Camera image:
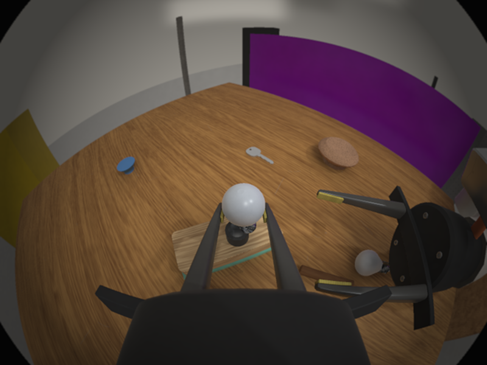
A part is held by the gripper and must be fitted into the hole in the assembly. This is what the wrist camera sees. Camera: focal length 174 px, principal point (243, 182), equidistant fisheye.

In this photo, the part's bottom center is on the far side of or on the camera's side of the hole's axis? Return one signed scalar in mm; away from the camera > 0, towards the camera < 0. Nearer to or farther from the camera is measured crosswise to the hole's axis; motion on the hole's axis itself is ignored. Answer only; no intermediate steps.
-3.0
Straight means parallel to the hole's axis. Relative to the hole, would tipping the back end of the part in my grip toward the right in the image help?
Yes
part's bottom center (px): (248, 226)
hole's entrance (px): (237, 229)
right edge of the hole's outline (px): (245, 229)
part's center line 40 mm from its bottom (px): (241, 196)
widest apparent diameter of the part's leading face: 17 px
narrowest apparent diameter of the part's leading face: 14 px
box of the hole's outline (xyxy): [228, 221, 245, 236]
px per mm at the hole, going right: 1.1
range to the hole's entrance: 15.4 cm
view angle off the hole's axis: 27°
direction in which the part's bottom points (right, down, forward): [0.12, 0.66, 0.74]
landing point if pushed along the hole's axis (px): (247, 232)
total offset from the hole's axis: 9.8 mm
